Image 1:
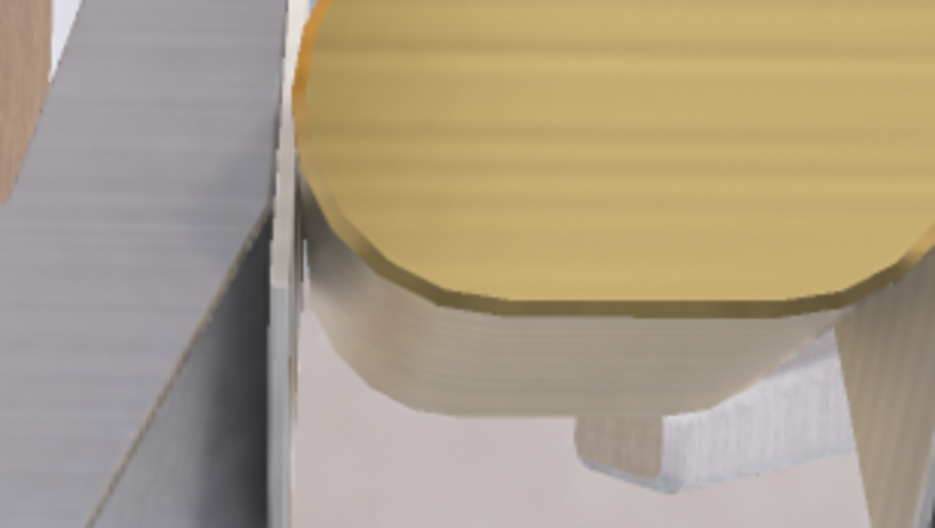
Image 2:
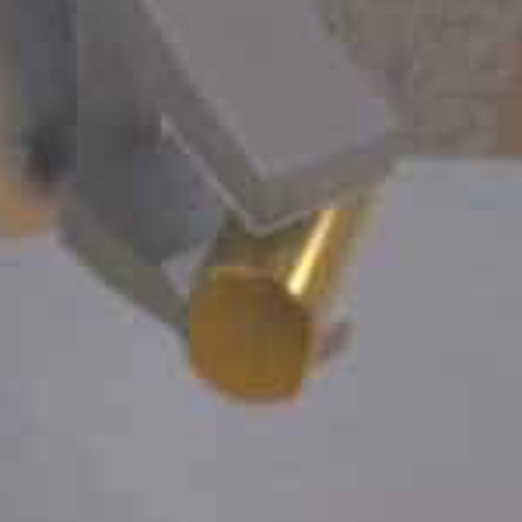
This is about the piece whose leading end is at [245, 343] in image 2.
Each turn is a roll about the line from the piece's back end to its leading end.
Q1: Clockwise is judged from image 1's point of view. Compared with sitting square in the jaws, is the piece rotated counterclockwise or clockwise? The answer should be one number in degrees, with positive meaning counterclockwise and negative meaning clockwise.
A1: 1.0
